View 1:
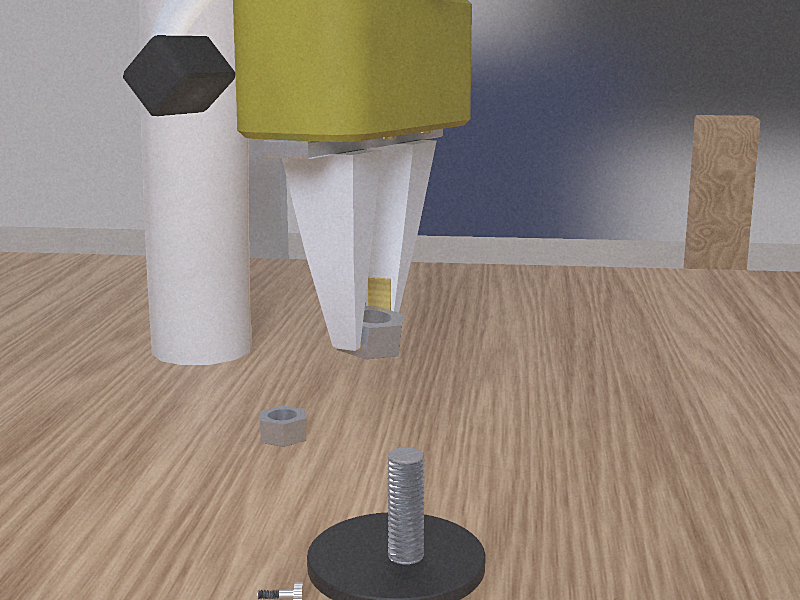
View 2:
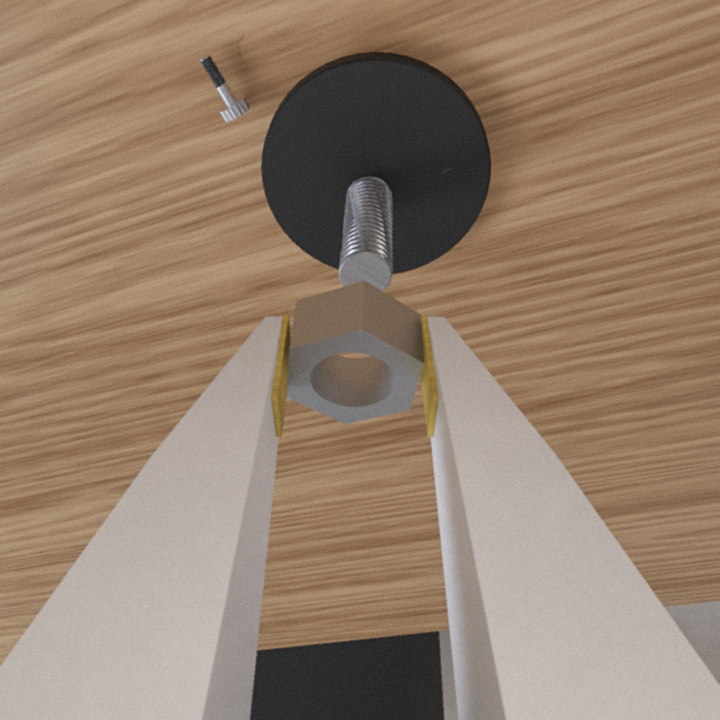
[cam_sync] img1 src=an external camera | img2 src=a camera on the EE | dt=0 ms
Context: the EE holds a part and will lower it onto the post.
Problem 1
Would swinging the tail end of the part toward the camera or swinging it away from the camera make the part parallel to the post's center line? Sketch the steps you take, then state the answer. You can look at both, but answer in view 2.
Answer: Leading end at [355, 331]
10 mm back along its center line: [353, 367]
If it were straight, that would be at [353, 363]
The difference has a component of 3.7 px away from the camera
At about 3.63 px/mm, that's 3.7 / 3.63 = 1.0 mm
Its tail end leans asin(1.0 / 10) = 6° that way, so its leading end points toward the camera
So: toward
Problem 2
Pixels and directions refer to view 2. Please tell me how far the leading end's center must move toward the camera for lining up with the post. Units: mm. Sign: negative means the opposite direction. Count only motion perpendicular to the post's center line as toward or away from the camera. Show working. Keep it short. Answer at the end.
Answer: View 2: leading end at [355, 331], post at [365, 275]
View 1: leading end at [368, 347], post at [406, 454]
Let g be the gap along the axis, d the offset away from view 2's camera, and s the offset to the right in view 2
s ≈ -1.7 mm
In view 2 it looks 11.9 mm out along the axis: 0.57 g + 0.82 d + 0.01 s = 11.9
In view 1 it looks 43.9 mm out along the axis: 0.92 g - 0.18 d + 0.36 s = 43.9
Solving: g = 45.1 mm, d = -16.8 mm
So: -16.8
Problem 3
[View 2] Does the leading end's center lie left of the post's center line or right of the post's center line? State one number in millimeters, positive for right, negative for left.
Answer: -1.7
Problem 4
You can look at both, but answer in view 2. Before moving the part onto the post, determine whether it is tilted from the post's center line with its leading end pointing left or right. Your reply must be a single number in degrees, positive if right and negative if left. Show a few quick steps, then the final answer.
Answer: Leading end at [355, 331]
10 mm back along its center line: [353, 367]
If it were straight, that would be at [353, 363]
The difference has a component of 0.5 px right
At about 4.98 px/mm, that's 0.5 / 4.98 = 0.1 mm
Its tail end leans asin(0.1 / 10) = 1° that way, so its leading end points left
So: -1
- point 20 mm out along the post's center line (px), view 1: [406, 409]
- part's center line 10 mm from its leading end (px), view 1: [370, 324]
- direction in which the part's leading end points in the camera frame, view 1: [-0.09, 0.95, 0.31]
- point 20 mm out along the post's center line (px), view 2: [363, 319]
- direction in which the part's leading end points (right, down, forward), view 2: [0.03, -0.75, 0.66]
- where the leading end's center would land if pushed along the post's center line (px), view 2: [362, 223]
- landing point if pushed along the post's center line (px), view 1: [369, 448]
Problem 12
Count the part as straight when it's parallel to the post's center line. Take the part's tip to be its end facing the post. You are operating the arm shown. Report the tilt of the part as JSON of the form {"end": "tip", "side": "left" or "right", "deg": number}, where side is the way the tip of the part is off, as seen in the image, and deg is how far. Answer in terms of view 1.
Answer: {"end": "tip", "side": "left", "deg": 5}
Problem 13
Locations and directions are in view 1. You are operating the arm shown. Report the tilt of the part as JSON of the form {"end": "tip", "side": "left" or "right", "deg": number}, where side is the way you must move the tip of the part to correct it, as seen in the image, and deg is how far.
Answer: {"end": "tip", "side": "right", "deg": 5}
